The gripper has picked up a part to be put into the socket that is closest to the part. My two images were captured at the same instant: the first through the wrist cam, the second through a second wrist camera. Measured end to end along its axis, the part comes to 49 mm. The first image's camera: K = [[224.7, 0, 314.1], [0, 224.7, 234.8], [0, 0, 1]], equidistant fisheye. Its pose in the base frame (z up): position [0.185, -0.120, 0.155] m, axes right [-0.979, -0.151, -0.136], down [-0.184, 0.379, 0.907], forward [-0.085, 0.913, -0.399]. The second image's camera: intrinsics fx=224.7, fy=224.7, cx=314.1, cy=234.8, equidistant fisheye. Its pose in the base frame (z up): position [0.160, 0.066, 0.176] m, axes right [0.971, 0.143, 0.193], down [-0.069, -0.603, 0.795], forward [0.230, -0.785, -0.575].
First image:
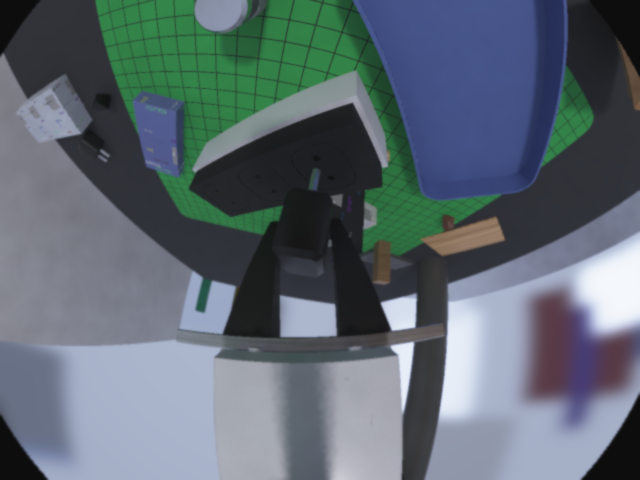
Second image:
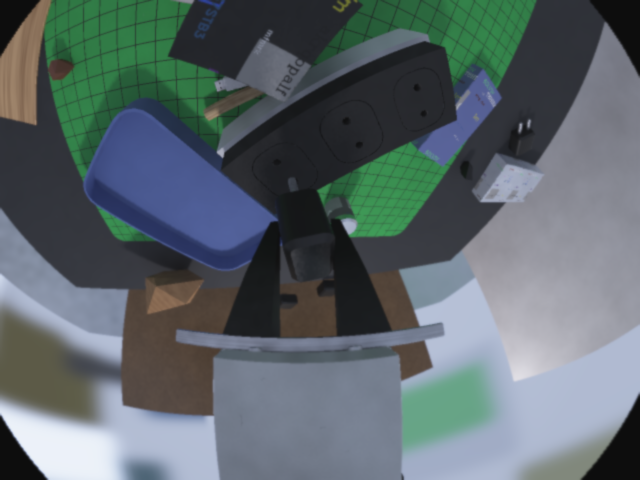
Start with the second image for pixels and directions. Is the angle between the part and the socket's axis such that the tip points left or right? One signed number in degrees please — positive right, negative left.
-2

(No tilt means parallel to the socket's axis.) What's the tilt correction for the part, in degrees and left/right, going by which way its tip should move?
2° right

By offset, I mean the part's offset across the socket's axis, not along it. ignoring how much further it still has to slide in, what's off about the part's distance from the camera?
it's too far

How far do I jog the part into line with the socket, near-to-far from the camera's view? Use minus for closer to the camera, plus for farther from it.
-4.9 mm

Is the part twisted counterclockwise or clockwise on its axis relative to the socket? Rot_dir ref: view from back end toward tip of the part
clockwise

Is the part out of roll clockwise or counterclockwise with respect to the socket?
clockwise

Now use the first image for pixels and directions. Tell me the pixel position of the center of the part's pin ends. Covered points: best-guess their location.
(317, 181)

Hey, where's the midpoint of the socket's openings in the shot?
(324, 169)

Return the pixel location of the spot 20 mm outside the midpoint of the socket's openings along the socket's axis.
(320, 196)

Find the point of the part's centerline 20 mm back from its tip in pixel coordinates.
(310, 212)

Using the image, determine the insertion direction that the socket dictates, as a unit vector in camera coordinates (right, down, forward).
[0.14, -0.91, 0.40]

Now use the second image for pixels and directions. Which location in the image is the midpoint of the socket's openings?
(286, 172)

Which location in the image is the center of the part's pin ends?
(293, 192)

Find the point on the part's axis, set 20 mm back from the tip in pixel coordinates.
(299, 217)

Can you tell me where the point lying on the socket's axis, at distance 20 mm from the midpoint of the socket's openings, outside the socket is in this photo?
(289, 194)

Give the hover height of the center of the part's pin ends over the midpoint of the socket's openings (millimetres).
13.4

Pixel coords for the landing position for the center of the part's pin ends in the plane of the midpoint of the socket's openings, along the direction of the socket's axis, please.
(290, 178)

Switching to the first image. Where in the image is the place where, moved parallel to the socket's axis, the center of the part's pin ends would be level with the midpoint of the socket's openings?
(320, 163)

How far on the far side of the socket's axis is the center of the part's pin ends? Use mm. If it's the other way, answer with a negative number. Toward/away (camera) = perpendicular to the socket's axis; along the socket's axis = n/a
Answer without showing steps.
-4.6

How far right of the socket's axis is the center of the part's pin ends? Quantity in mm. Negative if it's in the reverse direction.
-2.8

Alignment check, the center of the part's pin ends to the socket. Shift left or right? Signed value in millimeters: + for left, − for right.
-2.8
